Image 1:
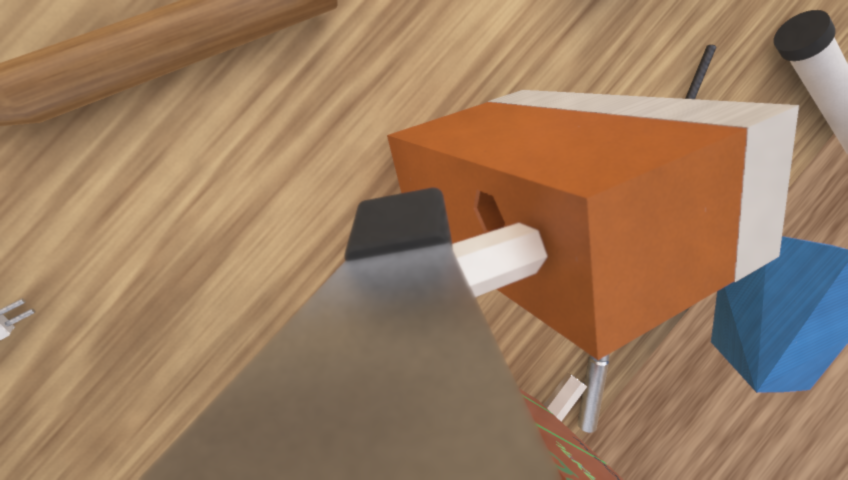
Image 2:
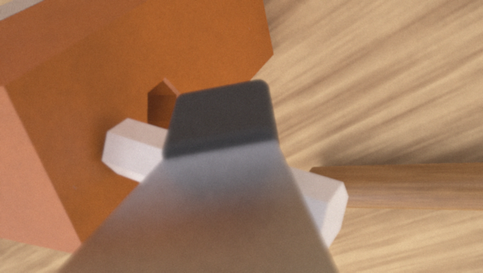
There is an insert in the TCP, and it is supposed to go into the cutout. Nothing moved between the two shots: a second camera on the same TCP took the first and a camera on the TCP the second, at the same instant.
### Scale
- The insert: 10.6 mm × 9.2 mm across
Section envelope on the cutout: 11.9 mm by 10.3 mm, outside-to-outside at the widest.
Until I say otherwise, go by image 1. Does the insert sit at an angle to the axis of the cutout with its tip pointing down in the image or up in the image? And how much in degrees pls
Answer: 4 degrees down

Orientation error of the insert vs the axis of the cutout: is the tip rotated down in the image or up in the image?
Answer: down

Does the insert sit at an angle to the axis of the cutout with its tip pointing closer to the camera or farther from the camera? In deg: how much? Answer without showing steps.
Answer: 10 degrees farther

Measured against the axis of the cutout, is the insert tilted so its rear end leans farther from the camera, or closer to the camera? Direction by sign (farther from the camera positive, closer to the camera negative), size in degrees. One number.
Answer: -10

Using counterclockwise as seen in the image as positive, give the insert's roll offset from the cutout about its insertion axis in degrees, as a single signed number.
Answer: -2

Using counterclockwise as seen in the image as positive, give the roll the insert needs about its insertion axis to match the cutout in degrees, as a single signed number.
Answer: 2

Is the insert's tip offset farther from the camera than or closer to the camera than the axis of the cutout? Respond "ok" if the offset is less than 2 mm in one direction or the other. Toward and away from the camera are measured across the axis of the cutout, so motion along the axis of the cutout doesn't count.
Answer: closer
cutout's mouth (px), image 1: (488, 215)
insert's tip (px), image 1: (527, 247)
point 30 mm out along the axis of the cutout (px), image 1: (370, 264)
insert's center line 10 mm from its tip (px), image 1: (488, 261)
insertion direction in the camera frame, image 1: [0.88, -0.36, 0.31]
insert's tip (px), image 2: (122, 146)
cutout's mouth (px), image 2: (164, 108)
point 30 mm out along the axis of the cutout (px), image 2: (295, 111)
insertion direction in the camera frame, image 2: [-0.88, -0.05, 0.47]
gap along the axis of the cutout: 0.21 cm
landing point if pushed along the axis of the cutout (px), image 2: (113, 145)
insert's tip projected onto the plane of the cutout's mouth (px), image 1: (536, 244)
